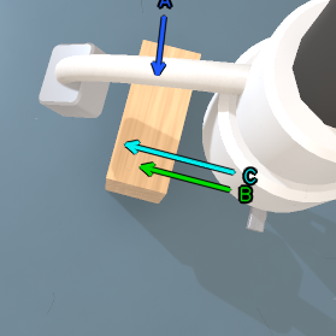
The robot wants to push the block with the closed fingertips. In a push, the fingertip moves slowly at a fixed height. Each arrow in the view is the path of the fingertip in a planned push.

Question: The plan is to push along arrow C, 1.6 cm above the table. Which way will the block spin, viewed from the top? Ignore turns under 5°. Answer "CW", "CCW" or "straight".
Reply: CW
